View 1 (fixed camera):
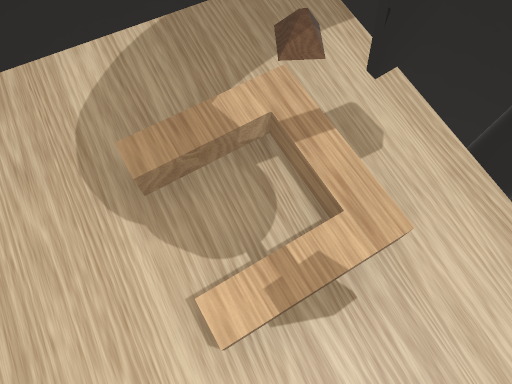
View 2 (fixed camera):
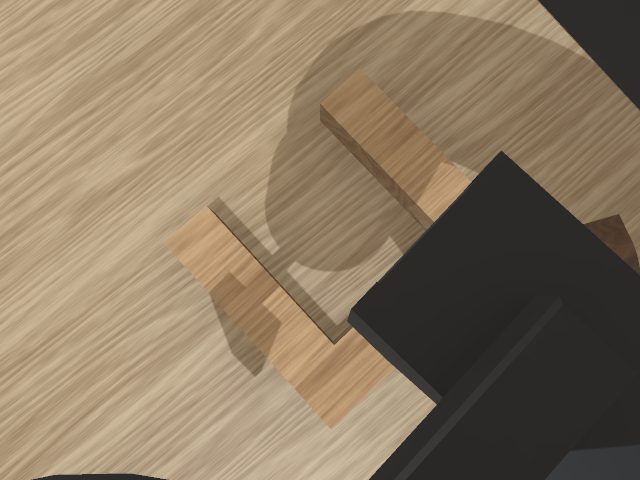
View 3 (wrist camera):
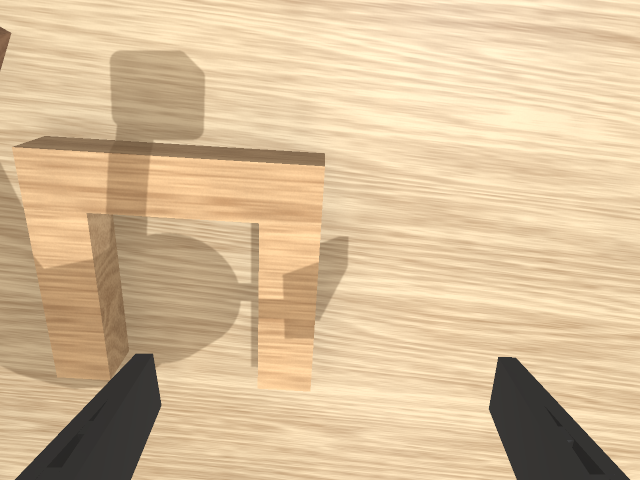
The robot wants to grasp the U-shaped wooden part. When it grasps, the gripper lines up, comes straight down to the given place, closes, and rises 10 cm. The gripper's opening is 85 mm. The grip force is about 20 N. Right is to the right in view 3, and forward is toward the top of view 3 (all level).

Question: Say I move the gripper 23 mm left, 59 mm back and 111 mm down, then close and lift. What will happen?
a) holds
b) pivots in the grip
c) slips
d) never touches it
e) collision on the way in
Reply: a
